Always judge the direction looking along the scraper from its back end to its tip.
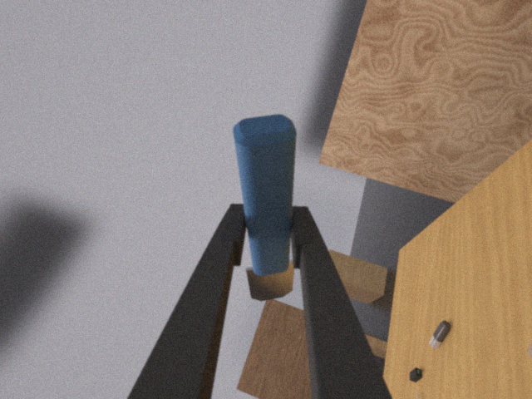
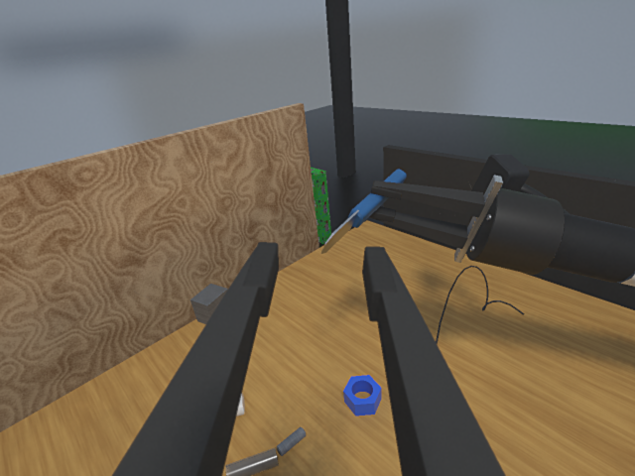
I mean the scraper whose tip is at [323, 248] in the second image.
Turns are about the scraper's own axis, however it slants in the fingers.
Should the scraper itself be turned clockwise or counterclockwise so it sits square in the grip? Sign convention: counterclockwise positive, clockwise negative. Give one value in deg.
-12
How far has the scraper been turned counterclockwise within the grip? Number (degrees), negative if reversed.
12
